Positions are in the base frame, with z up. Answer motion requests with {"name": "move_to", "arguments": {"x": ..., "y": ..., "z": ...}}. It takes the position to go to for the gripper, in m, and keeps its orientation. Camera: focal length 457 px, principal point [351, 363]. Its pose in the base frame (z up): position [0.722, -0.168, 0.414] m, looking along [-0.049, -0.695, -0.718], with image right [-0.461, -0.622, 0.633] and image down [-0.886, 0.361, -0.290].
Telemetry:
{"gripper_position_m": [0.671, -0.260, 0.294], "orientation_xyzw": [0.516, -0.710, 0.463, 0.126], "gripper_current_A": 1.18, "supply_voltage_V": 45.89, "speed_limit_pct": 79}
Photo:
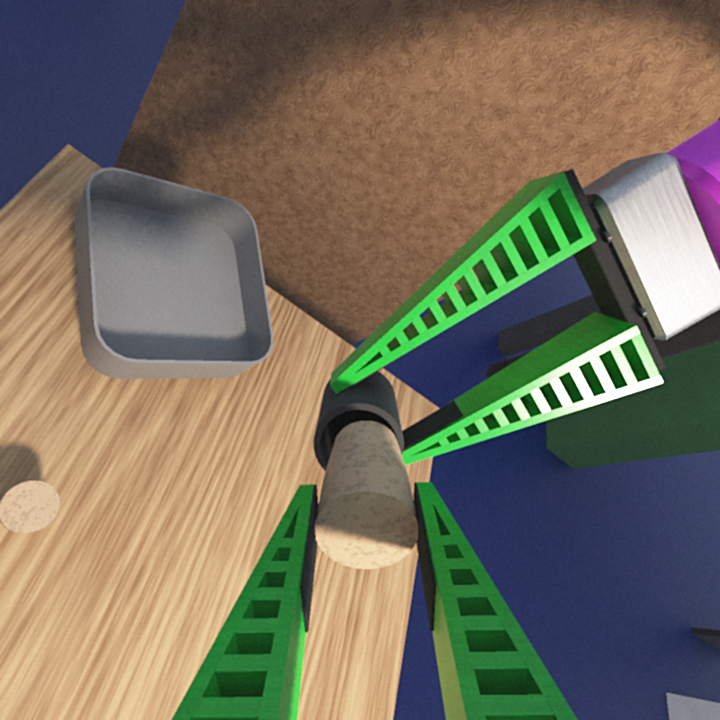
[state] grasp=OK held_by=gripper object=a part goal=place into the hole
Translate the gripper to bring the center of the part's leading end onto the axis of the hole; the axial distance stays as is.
{"name": "move_to", "arguments": {"x": 0.672, "y": -0.258, "z": 0.292}}
